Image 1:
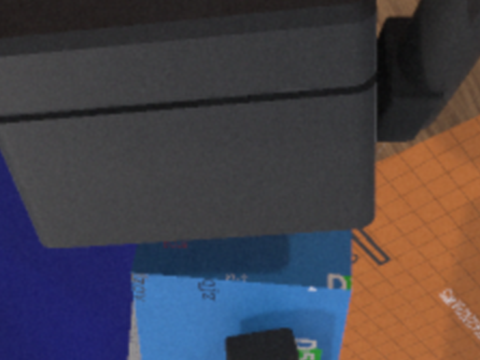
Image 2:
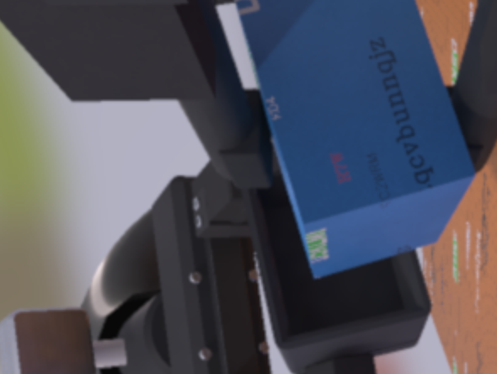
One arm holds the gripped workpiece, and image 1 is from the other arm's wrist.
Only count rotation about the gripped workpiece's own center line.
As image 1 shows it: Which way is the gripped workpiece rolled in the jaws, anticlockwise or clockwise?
Clockwise
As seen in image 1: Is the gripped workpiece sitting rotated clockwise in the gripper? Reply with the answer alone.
Yes
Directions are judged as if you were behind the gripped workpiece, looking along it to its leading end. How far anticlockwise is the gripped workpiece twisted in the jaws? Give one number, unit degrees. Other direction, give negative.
16
